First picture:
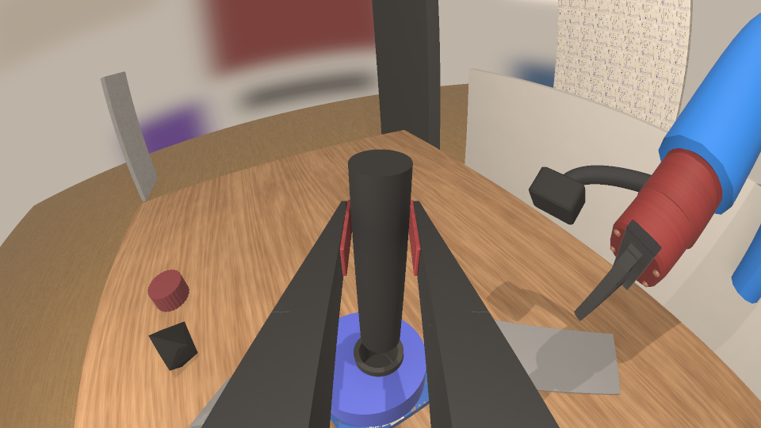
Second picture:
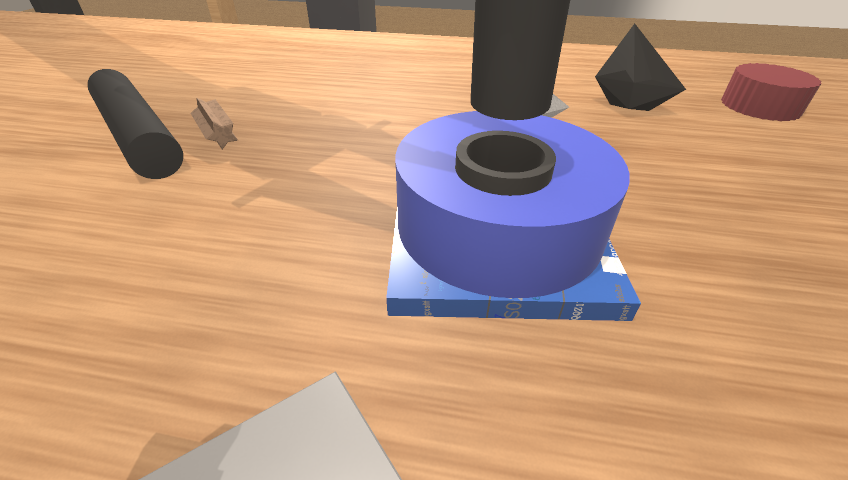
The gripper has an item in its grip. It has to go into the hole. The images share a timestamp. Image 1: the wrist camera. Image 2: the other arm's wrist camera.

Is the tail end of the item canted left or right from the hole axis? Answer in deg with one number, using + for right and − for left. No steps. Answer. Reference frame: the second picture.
-1
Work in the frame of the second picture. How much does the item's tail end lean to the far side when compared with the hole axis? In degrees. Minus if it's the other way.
-3
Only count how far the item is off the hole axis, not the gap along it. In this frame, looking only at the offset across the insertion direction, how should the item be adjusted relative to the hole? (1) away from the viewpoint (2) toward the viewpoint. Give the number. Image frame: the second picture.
1
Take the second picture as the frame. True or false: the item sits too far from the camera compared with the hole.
False
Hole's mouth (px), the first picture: (378, 350)
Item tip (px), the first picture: (380, 336)
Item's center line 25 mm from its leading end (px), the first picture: (380, 313)
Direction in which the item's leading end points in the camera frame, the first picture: [0.00, 0.83, 0.55]
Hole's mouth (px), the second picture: (505, 152)
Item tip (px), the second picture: (510, 101)
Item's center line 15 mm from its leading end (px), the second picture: (515, 53)
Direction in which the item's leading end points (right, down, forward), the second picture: [0.03, 0.73, 0.68]
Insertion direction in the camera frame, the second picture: [-0.01, 0.77, 0.64]
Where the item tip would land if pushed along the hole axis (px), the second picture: (502, 155)
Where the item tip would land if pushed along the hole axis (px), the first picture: (382, 350)
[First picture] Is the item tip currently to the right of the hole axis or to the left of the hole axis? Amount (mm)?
3 mm right
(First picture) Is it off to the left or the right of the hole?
right
